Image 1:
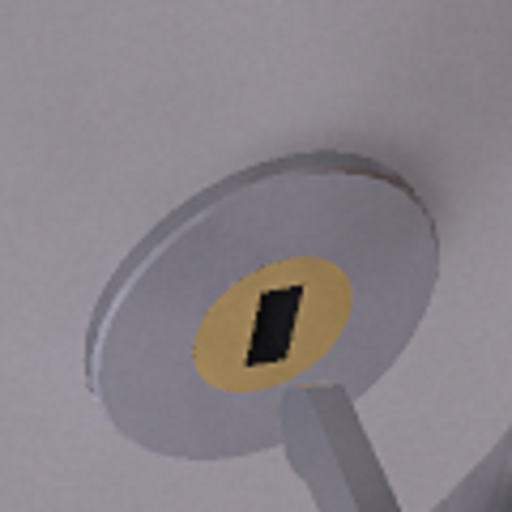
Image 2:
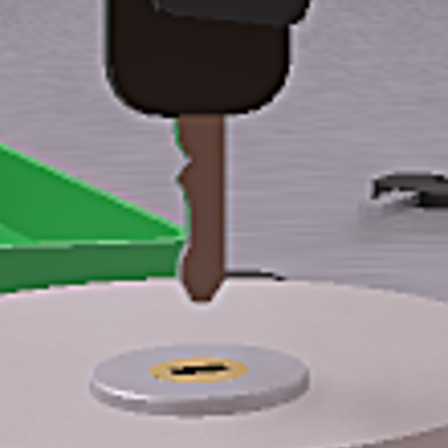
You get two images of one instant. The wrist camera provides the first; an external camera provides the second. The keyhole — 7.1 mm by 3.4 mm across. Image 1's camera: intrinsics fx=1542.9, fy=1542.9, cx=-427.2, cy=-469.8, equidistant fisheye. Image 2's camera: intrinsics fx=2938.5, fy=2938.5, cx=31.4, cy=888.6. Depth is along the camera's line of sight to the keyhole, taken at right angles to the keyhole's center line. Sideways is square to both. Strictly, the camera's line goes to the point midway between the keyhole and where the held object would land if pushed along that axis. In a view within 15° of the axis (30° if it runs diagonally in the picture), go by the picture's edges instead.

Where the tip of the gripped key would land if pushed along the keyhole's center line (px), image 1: (258, 324)
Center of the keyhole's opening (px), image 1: (273, 326)

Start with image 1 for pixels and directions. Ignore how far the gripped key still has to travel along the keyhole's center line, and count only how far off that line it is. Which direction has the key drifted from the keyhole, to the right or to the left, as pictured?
It has drifted to the left.

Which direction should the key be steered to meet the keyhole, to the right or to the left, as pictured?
It should be steered to the right.
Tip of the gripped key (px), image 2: (199, 302)
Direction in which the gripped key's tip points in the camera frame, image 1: [0.12, -0.14, 0.98]
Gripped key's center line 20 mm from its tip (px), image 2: (198, 134)

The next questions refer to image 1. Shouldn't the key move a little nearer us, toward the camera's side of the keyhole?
No

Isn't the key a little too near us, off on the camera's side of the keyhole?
Yes
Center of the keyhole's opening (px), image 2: (198, 370)

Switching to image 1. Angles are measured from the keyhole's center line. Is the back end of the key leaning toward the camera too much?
Yes

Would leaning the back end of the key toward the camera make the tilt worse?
Yes
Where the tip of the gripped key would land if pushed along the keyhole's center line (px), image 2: (200, 367)
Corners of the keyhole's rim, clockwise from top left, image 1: (260, 292), (304, 283), (286, 359), (243, 367)
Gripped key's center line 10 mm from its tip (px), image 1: (342, 492)
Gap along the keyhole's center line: 8 mm

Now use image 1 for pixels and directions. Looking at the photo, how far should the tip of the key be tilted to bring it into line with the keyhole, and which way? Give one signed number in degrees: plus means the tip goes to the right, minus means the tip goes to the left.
-5°
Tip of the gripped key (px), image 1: (300, 395)

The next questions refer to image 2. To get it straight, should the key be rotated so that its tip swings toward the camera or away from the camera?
Away from the camera

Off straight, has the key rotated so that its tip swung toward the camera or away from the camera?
Toward the camera
